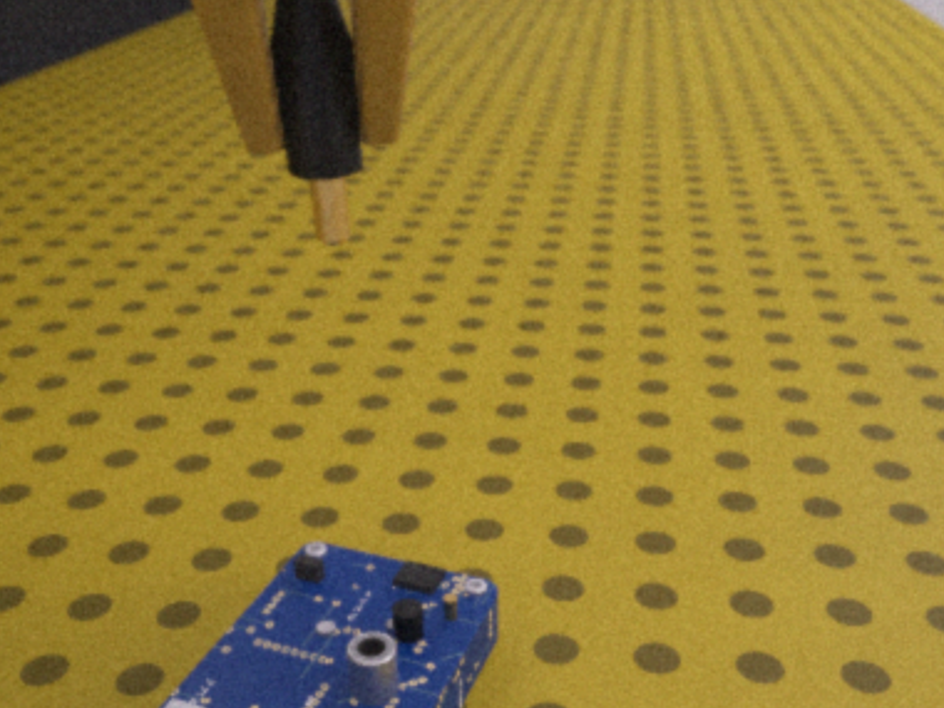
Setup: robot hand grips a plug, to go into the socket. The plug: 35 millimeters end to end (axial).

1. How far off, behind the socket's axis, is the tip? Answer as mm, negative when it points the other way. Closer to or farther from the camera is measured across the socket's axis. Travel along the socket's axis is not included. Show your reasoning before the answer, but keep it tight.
Tip at (334, 241), socket at (371, 647)
Gap along the axis ≈ 85.3 mm
Pushed straight in, it lands at (372, 649)
Its miss has a component of 2.3 px toward the viewer
Scale that way ≈ 3.14 px/mm
Offset = 2.3 / 3.14 = 0.7 mm
Answer: -0.7
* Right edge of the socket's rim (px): (385, 645)
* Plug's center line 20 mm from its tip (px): (318, 102)
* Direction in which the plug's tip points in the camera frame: [0.03, 0.76, 0.65]
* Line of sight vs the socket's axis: 49°
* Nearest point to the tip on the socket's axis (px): (333, 239)
